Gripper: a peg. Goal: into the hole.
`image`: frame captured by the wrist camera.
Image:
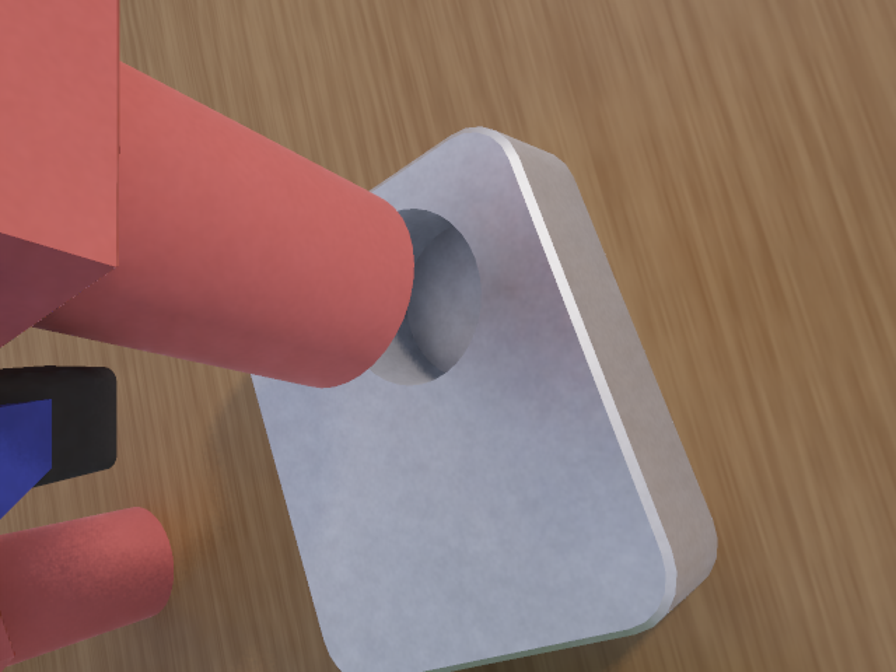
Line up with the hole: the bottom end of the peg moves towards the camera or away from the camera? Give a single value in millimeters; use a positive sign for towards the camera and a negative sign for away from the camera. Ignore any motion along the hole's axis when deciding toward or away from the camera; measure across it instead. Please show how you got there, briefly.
Tip at x=335, y=288, hole at x=406, y=297
Gap along the axis ≈ 16.5 mm
Pushed straight in, it lands at x=418, y=293
Its miss has a component of 11.8 px towards the camera
Scale that way ≈ 5.77 px/mm
Offset = 11.8 / 5.77 = 2.0 mm
Final answer: -2.0
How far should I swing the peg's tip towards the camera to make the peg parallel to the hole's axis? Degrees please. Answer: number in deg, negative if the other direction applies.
-4
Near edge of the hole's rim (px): x=481, y=301
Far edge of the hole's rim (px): x=341, y=292
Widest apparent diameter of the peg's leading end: 201 px
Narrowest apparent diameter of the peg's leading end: 137 px
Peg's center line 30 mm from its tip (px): x=97, y=202
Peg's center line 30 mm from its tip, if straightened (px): x=98, y=272
